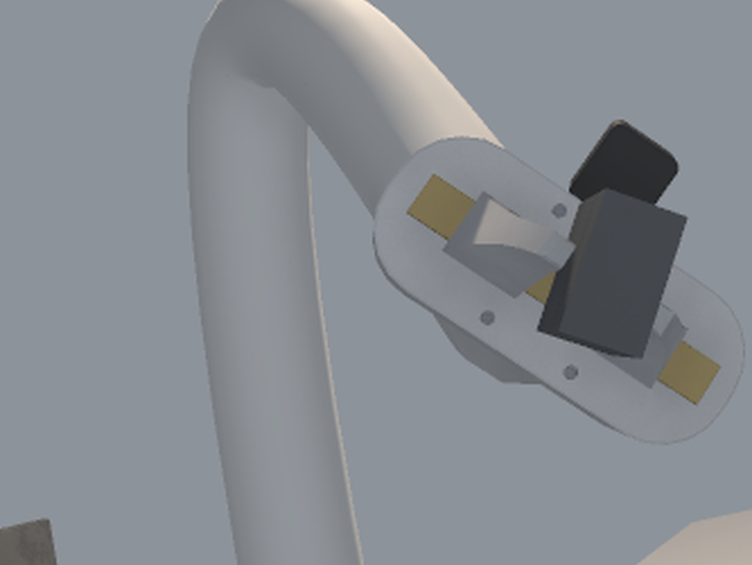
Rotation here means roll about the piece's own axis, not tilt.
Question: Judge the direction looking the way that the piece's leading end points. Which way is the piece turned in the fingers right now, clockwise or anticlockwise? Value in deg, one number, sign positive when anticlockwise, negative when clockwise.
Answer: -15

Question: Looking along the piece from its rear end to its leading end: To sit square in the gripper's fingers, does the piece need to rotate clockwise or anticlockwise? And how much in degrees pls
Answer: Anticlockwise, 15°
